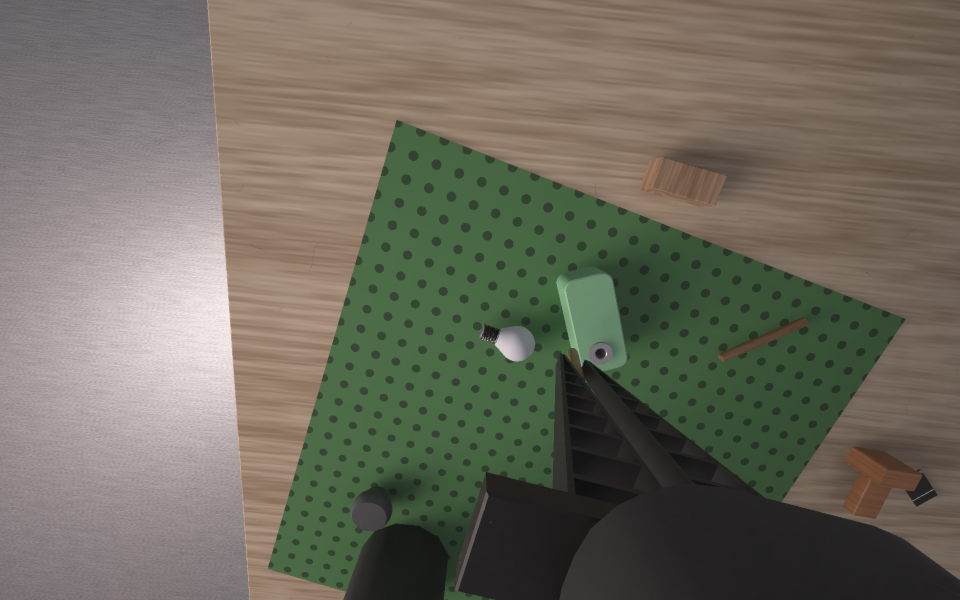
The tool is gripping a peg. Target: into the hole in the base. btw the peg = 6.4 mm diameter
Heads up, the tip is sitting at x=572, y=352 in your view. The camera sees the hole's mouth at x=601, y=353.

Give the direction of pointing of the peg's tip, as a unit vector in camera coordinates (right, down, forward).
[0.21, -0.06, 0.98]
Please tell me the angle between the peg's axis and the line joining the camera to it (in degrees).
12°
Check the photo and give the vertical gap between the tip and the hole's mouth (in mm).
13.9 mm
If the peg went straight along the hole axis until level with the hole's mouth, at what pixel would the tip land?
x=567, y=344
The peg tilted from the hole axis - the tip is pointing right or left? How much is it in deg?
Right, 11°
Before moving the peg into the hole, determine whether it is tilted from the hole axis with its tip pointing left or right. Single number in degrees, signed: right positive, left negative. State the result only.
11
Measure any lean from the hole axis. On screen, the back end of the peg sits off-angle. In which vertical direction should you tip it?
Down
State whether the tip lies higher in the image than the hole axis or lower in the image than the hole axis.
Higher
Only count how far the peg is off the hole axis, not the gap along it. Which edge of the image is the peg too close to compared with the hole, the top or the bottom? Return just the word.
top
